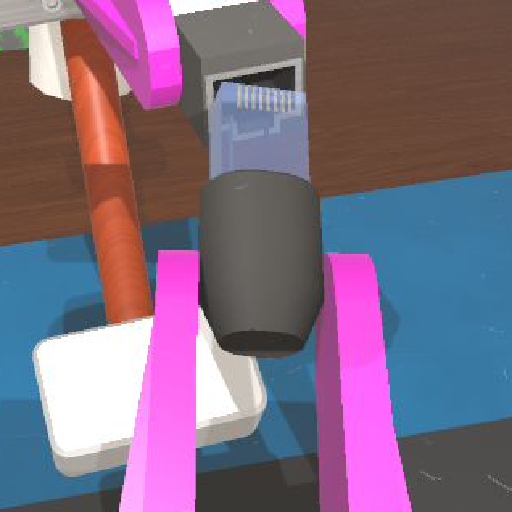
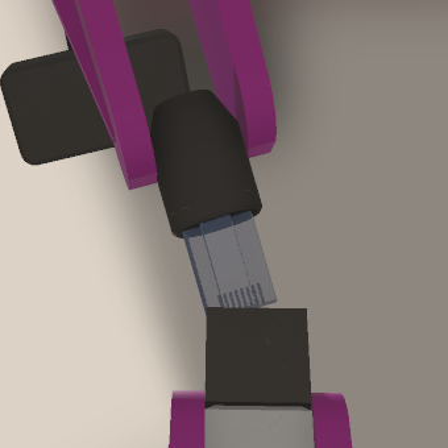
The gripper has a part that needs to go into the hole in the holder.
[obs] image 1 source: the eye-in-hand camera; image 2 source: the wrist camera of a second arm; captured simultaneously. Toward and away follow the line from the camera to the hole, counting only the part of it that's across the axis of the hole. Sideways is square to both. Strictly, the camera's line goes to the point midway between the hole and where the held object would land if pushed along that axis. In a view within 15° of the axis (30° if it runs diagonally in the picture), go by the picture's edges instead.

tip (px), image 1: (257, 100)
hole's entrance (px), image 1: (254, 95)
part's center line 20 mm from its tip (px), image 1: (259, 228)
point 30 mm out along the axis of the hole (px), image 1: (337, 205)
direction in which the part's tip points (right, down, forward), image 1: [0.04, -0.88, 0.47]
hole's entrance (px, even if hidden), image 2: (253, 332)
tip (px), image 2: (243, 310)
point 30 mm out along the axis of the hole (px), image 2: (251, 187)
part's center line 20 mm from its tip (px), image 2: (209, 195)
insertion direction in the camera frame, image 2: [-0.02, 0.88, -0.47]
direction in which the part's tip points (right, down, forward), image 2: [0.28, 0.96, -0.02]
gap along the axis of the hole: 5.7 mm
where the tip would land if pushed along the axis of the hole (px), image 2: (243, 340)
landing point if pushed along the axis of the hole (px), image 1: (244, 82)

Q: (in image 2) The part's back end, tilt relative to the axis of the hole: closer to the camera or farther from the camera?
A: closer

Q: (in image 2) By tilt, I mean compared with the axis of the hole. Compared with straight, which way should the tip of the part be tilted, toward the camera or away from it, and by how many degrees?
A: Toward the camera, 28°

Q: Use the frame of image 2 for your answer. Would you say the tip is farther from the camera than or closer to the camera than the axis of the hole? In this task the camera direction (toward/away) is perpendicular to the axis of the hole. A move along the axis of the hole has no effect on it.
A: farther

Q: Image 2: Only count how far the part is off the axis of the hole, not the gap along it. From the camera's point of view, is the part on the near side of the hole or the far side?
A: The far side.

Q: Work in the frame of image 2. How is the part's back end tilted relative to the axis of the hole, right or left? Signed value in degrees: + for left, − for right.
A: +15

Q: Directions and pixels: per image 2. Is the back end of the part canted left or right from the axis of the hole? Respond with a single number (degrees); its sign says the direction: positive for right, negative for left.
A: -15

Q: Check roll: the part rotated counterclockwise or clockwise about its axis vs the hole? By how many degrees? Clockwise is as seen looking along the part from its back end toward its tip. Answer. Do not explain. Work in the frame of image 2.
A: 12 degrees clockwise

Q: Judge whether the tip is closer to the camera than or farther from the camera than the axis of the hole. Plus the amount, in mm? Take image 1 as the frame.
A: 2.9 mm closer

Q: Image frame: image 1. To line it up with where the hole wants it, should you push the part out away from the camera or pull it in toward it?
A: Push out

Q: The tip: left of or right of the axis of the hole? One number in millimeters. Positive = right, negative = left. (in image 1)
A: -0.1
